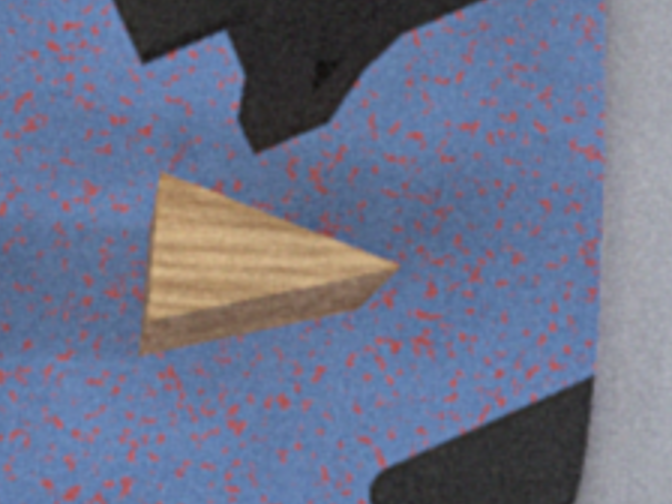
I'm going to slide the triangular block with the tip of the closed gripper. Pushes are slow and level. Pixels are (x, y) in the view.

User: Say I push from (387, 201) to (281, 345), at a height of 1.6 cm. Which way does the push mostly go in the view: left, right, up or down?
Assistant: down

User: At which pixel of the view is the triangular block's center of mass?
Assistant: (224, 276)

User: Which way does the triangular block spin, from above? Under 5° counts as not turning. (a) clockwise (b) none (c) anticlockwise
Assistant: a
